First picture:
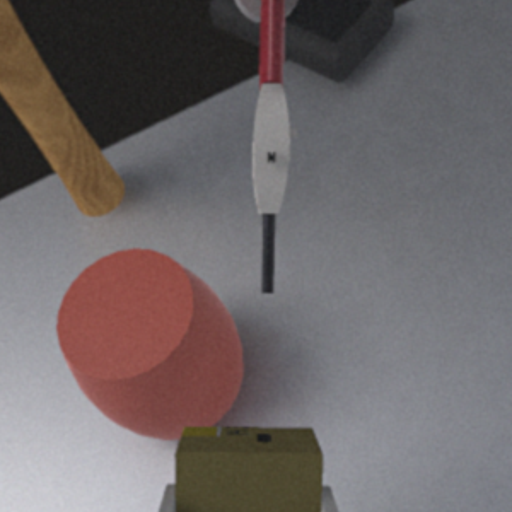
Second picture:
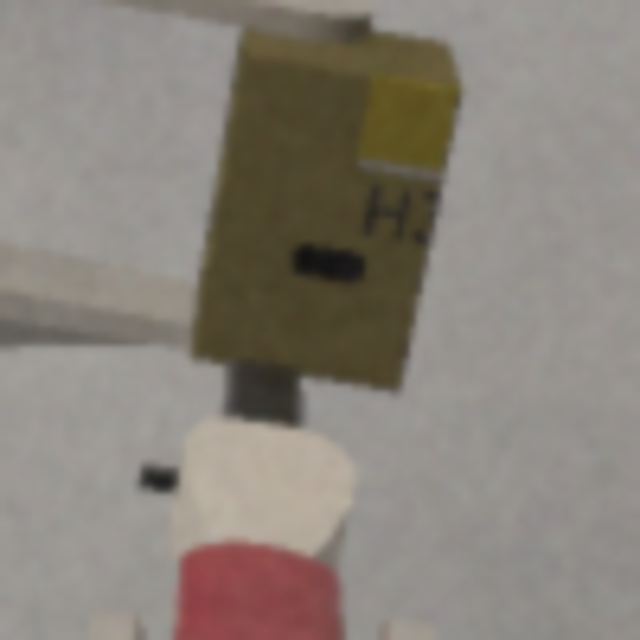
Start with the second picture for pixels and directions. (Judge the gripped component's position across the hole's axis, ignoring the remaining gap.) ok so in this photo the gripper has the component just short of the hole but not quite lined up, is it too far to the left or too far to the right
too far to the left

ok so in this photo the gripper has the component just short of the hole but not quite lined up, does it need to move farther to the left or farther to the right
farther to the right

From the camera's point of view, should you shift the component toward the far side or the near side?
The far side

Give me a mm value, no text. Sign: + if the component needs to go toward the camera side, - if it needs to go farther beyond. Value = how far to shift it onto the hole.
-1.1

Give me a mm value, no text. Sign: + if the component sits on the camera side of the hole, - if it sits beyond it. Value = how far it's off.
1.1
